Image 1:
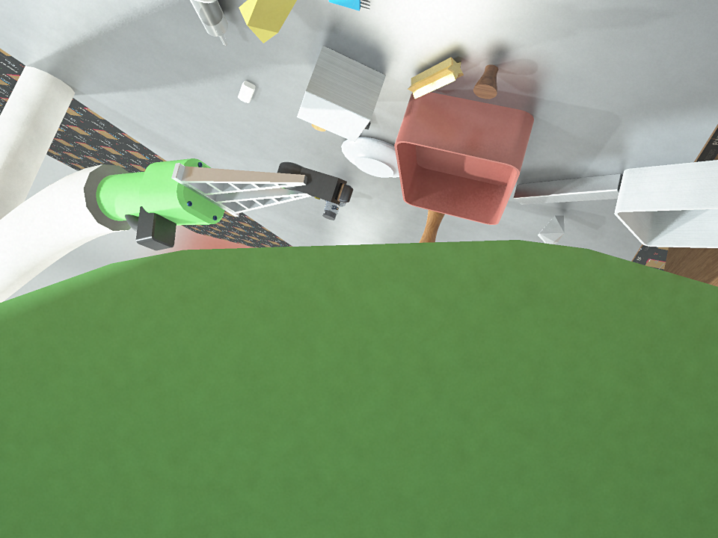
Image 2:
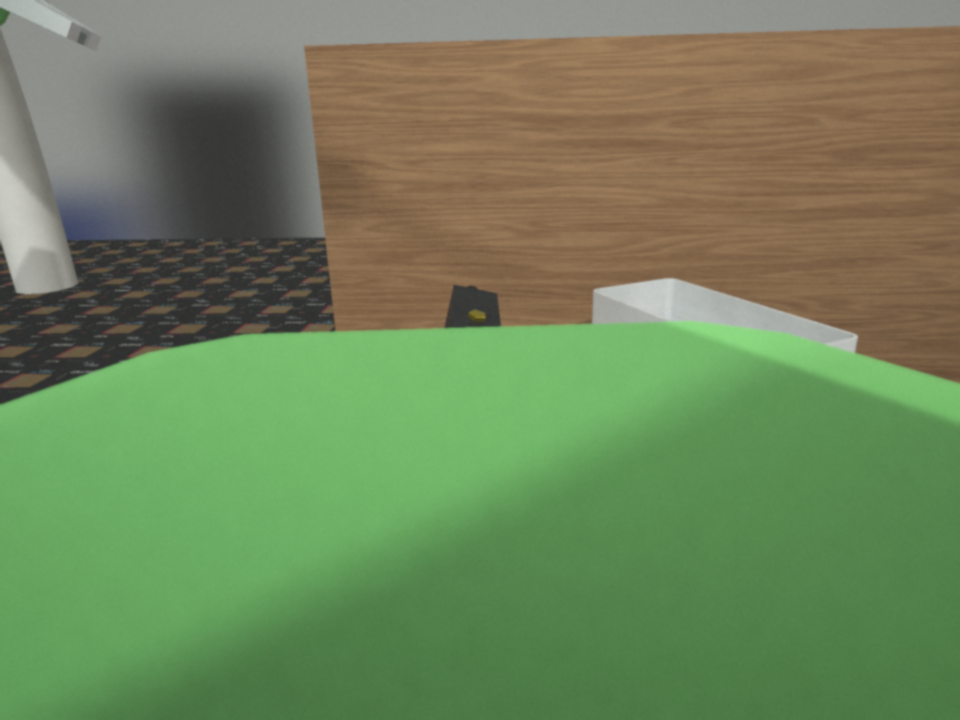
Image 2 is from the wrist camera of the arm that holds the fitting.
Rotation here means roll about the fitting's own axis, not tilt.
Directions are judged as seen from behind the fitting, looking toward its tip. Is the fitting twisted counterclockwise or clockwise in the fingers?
clockwise

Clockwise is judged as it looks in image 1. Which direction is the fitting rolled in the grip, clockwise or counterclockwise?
counterclockwise

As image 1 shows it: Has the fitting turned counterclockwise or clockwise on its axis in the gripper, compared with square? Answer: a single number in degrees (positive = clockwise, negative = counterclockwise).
-14

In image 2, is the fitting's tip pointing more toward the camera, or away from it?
away

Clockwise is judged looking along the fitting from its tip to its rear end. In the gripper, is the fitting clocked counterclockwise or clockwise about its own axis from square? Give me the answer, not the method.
counterclockwise
